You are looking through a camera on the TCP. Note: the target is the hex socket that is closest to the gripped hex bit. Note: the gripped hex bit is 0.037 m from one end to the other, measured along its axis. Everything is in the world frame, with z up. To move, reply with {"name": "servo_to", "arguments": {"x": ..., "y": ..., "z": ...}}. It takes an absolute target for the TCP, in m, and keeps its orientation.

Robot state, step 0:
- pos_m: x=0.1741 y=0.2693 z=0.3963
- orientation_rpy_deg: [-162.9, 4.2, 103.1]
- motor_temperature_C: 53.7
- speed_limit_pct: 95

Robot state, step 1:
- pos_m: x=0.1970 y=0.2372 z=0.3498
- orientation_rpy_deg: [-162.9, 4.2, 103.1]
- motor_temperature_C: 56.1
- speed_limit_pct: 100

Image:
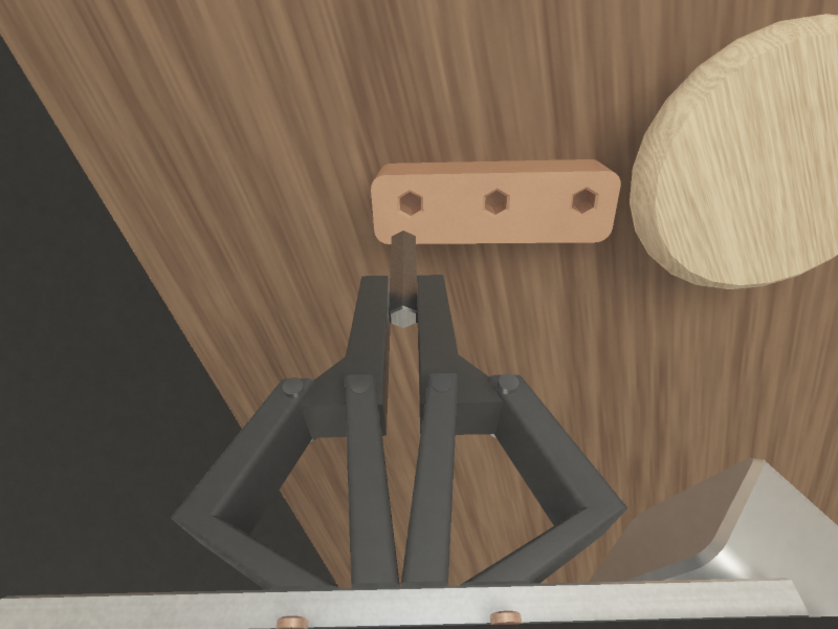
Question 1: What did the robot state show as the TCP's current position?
x=0.1970 y=0.2372 z=0.3498

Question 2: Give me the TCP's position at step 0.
x=0.1741 y=0.2693 z=0.3963
